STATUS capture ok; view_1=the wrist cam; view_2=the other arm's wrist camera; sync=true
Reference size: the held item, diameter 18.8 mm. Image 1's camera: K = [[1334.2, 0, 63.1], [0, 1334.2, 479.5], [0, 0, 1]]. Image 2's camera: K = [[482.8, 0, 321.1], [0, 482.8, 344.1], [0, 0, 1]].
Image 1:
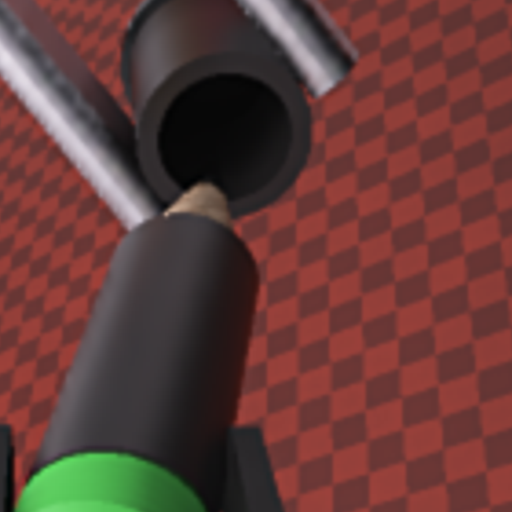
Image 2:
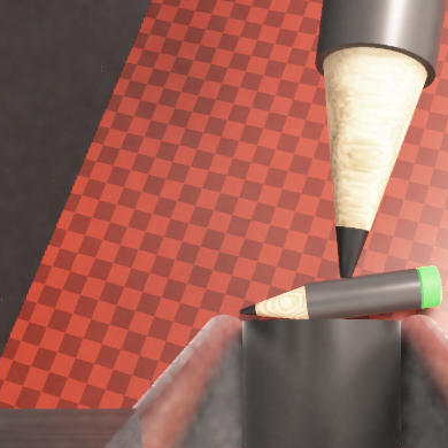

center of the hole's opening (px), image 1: (224, 139)
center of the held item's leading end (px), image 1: (211, 180)
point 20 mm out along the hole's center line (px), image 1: (238, 196)
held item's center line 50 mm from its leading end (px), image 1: (163, 353)
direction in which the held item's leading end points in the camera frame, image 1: [0.20, -0.57, 0.80]
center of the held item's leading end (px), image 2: (345, 278)
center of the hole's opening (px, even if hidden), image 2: (321, 321)
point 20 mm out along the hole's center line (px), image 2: (321, 199)
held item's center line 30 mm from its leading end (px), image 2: (372, 86)
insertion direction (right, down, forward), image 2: [0.00, 1.00, 0.02]
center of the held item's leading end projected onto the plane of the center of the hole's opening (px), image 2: (345, 322)
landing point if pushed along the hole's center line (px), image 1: (207, 160)
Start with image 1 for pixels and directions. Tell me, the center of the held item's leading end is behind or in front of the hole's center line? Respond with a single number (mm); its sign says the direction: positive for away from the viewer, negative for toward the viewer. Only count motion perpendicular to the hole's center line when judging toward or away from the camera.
3
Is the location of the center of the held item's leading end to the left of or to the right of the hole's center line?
left
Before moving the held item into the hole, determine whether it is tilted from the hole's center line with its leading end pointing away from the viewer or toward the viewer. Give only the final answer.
away
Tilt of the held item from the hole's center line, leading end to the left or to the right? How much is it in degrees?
right, 10°
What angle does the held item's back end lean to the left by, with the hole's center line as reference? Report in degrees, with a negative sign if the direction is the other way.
10
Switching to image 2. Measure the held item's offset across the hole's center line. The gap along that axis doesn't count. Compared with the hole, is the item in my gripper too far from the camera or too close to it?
It's too far from the camera.
